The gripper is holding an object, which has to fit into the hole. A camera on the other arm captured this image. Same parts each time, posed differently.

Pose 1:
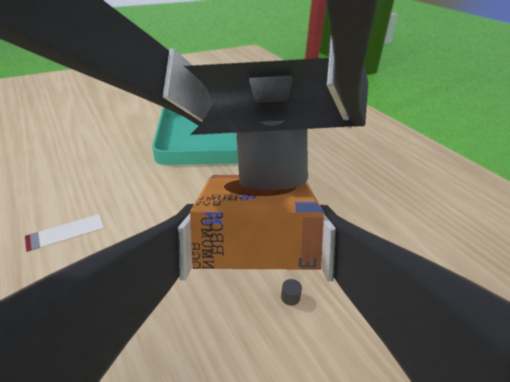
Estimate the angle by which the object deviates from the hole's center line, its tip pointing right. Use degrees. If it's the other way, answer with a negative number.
3

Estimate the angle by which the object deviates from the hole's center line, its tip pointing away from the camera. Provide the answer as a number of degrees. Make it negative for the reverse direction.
-1

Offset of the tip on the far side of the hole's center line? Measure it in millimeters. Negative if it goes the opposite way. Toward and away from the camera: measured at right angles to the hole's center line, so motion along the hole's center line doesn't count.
1.5
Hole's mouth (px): [259, 186]

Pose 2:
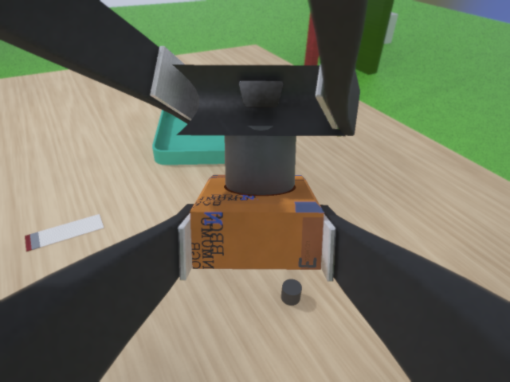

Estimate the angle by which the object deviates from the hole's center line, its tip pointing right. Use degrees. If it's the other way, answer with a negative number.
0

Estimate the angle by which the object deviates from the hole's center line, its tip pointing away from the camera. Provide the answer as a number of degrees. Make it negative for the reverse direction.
0

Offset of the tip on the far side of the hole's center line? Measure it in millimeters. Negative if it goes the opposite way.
0.0
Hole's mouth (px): [259, 186]

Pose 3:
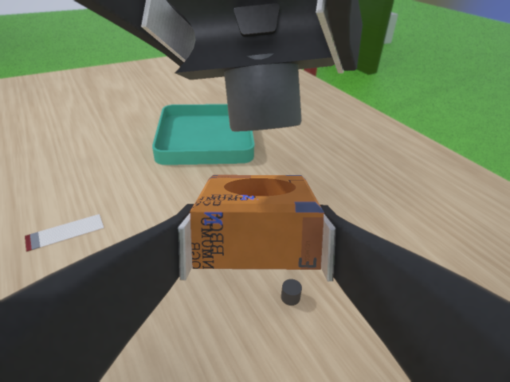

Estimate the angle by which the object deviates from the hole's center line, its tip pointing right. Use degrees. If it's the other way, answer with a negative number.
6

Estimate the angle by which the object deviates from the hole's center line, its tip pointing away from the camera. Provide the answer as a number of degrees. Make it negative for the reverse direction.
-3

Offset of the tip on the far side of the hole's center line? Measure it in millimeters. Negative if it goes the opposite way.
0.8
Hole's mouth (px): [259, 186]

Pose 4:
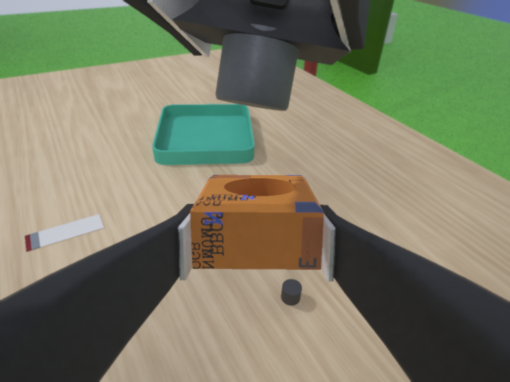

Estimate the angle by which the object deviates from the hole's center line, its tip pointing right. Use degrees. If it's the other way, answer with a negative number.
-9

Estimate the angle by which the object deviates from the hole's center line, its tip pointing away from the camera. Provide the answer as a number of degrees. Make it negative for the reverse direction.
-5

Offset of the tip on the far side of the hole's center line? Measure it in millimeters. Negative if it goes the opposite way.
-0.7
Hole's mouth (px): [259, 186]

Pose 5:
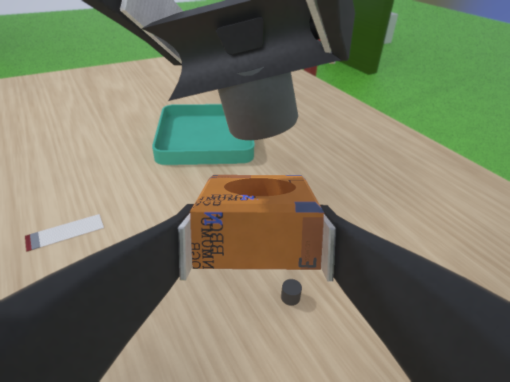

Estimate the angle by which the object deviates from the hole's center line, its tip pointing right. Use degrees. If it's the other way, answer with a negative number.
13

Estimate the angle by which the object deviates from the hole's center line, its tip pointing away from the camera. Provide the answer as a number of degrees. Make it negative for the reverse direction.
17

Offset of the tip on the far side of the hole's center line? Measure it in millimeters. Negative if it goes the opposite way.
4.0
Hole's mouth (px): [259, 186]

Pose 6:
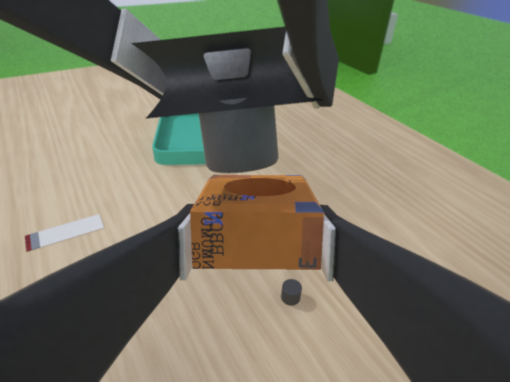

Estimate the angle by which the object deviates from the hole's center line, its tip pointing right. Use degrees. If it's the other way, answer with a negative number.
6

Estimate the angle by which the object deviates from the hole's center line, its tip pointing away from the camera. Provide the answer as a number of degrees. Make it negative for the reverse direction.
2

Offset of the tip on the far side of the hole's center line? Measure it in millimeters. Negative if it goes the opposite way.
-3.8
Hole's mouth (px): [259, 186]

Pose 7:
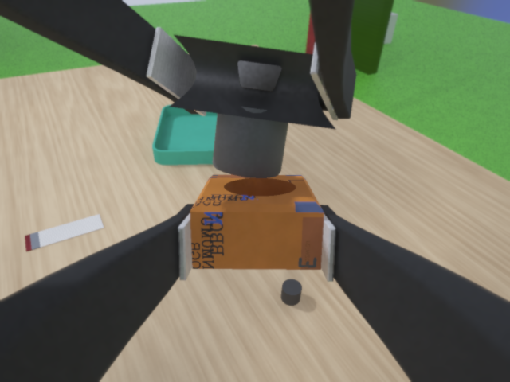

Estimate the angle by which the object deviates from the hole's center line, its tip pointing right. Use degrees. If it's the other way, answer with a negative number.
-7

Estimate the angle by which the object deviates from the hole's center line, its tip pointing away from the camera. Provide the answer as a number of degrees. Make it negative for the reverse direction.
2

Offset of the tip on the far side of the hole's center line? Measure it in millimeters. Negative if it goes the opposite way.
2.3
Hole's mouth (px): [259, 186]
